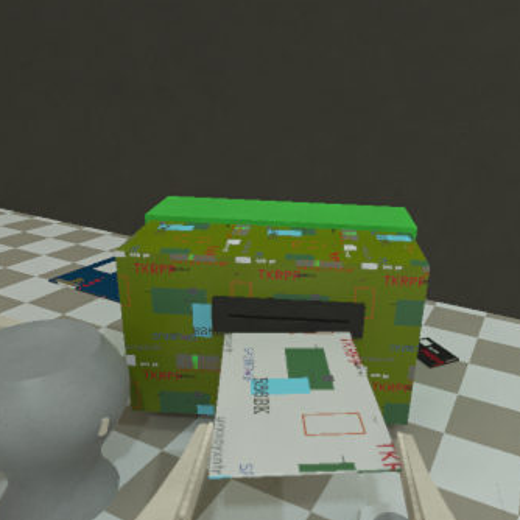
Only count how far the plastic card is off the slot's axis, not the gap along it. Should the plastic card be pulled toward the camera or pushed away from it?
pulled

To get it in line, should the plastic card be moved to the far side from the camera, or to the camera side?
To the camera side, 1.4 mm.

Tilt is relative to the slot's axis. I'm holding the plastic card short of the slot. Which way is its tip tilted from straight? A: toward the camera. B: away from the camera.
B

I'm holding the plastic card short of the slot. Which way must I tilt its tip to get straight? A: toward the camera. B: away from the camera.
A

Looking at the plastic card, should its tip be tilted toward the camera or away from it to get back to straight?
toward

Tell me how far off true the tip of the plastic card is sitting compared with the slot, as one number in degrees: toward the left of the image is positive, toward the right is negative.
7°
